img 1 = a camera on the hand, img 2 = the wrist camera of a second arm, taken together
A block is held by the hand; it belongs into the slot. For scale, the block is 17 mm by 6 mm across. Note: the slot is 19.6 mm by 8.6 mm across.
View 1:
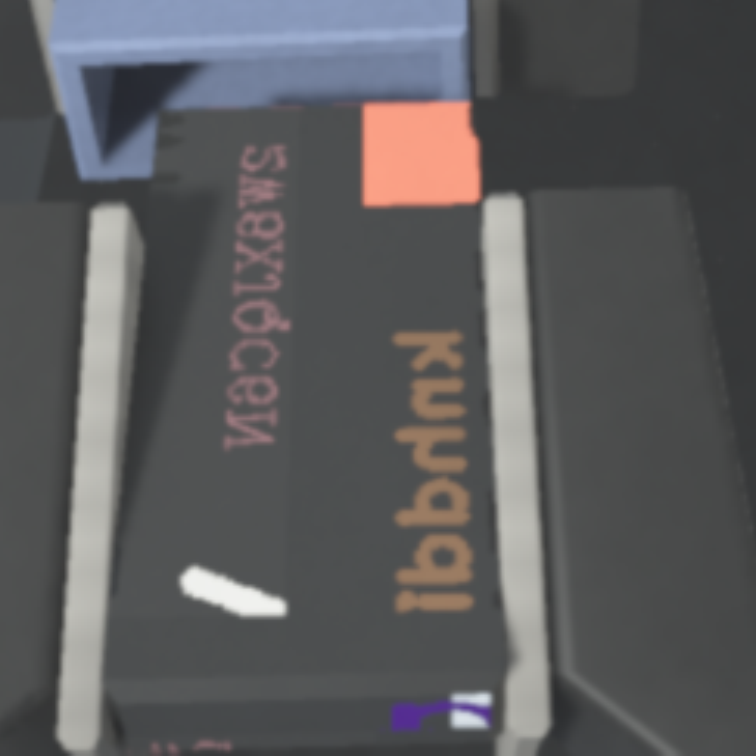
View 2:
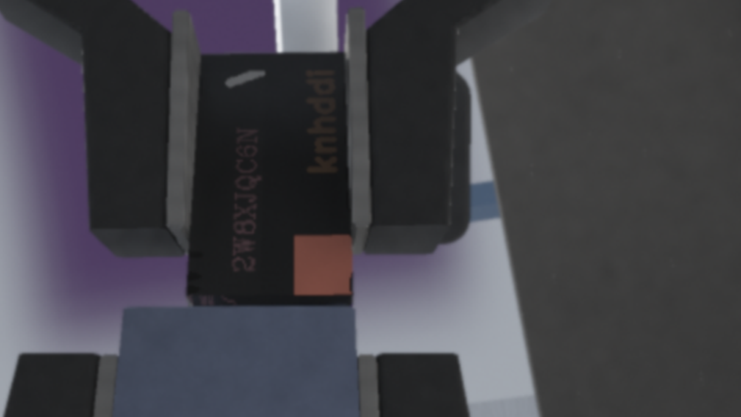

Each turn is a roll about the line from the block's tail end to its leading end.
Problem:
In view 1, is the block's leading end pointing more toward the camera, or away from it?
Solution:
Away
